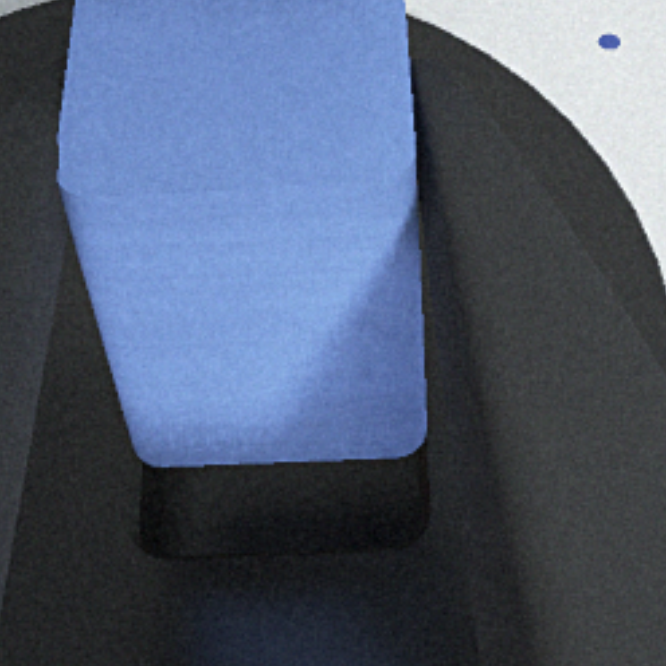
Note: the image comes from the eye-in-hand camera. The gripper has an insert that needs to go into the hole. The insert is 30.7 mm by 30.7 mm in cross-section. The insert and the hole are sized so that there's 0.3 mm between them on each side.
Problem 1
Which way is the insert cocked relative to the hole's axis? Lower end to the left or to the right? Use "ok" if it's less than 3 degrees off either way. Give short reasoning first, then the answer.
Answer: Lower end at (279, 333)
30 mm back along its center line: (252, 160)
If it were straight, that would be at (252, 160)
The difference has a component of 0.0 px to the right
At about 10.4 px/mm, that's 0.0 / 10.4 = 0.0 mm
Its top leans asin(0.0 / 30) = 0° that way
Answer: ok
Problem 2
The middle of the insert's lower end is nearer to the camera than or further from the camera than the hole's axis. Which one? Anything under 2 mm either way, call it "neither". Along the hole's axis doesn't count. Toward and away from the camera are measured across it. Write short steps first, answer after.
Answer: Lower end at (279, 333), hole at (279, 417)
Gap along the axis ≈ 15.5 mm
Pushed straight in, it lands at (290, 407)
Its miss has a component of 7.9 px further from the camera
Scale that way ≈ 7.73 px/mm
Offset = 7.9 / 7.73 = 1.0 mm
Answer: neither
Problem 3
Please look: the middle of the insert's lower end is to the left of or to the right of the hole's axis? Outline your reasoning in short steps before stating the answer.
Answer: Lower end at (279, 333), hole at (279, 417)
Gap along the axis ≈ 15.5 mm
Pushed straight in, it lands at (290, 407)
Its miss has a component of 12.7 px to the right
Scale that way ≈ 8.68 px/mm
Offset = 12.7 / 8.68 = 1.5 mm
Answer: Right
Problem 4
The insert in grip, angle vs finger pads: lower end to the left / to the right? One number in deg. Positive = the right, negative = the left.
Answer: 5
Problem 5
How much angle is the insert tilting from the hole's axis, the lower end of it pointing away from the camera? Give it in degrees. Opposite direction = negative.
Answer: 0
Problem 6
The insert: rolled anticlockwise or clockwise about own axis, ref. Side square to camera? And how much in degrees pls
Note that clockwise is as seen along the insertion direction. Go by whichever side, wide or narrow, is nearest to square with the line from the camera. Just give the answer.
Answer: Clockwise, 8 degrees
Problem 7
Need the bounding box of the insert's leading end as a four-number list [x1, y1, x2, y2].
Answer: [129, 212, 429, 468]
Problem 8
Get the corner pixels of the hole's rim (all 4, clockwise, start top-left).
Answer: (151, 307), (408, 295), (423, 542), (135, 552)
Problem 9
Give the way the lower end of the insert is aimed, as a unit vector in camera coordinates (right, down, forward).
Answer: [0.09, 0.71, 0.70]
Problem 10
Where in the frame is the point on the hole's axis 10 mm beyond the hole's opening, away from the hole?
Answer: (271, 370)
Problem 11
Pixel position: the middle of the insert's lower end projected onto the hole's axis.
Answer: (267, 343)
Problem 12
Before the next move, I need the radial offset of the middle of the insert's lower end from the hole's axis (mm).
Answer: 1.8 mm
